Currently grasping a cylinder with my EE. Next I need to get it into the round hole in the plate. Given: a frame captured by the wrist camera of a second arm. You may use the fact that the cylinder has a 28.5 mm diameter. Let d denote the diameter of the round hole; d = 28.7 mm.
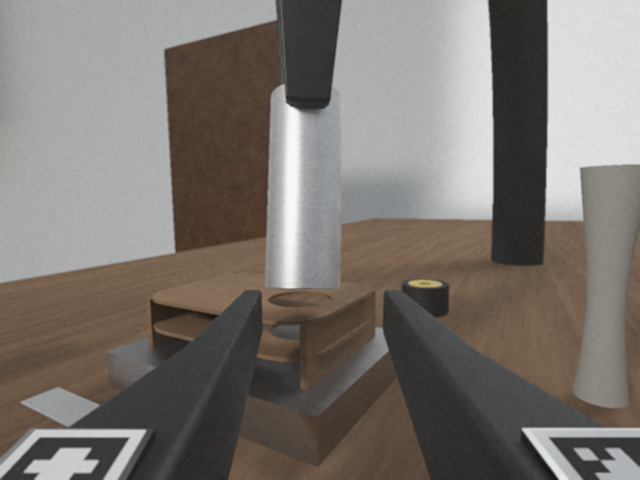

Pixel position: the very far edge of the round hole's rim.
(299, 291)
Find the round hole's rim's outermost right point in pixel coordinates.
(331, 297)
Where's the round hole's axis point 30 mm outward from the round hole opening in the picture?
(298, 232)
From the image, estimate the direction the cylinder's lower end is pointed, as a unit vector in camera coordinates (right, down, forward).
[-0.02, 0.99, -0.13]
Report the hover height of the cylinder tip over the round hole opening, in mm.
11.0 mm
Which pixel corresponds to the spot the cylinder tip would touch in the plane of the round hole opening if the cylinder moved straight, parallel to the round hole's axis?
(303, 316)
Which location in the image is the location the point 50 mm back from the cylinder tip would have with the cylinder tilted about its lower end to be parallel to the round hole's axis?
(300, 154)
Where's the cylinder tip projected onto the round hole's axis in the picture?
(299, 274)
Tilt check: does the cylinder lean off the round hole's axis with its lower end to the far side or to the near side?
Near side
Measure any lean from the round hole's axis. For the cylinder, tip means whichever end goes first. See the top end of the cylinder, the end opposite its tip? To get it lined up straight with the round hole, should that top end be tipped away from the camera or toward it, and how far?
Toward the camera, 14 degrees.
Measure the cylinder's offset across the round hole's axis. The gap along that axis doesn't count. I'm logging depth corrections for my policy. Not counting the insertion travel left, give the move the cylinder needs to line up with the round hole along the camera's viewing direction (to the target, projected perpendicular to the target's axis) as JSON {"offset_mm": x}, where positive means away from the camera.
{"offset_mm": 27.6}
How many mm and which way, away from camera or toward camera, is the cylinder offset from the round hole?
27.6 mm toward the camera.
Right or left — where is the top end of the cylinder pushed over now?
It is pushed over to the right.
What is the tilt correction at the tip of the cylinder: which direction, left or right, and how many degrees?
Right, 2°
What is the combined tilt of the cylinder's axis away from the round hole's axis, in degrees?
14°
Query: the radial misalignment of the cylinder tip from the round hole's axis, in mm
27.7 mm
